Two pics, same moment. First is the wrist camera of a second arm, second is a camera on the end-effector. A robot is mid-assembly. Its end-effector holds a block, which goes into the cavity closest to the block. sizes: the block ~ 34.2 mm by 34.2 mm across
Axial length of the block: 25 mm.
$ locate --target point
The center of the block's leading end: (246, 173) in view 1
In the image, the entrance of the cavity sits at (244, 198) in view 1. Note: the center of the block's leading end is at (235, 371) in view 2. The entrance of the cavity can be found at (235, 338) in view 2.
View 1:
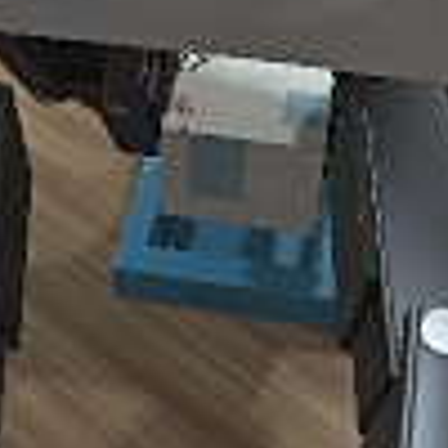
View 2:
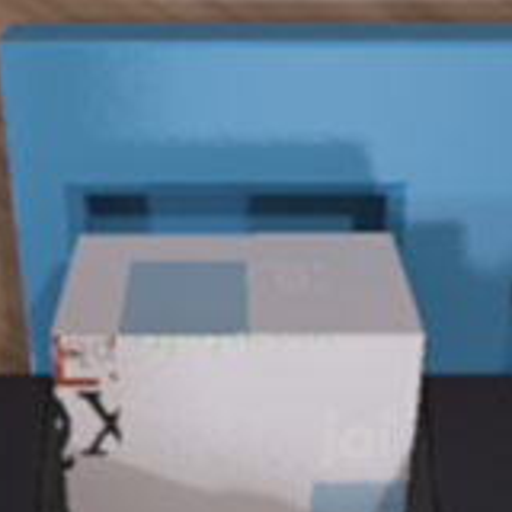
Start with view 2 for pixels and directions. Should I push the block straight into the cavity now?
Yes. It's lined up and straight, so slide it straight in.
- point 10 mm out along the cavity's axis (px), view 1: (247, 167)
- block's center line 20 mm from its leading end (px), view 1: (251, 106)
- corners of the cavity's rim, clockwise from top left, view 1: (183, 141), (325, 159), (312, 263), (155, 241)
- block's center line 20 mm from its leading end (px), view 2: (236, 463)
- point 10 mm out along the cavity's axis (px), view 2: (235, 376)
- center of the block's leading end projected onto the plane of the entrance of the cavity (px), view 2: (235, 340)
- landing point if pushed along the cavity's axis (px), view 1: (244, 199)

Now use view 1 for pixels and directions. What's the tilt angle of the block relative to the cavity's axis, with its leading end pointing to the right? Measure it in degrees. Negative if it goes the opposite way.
-0.2

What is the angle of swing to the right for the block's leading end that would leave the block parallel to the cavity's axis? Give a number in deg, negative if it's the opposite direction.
+0.2
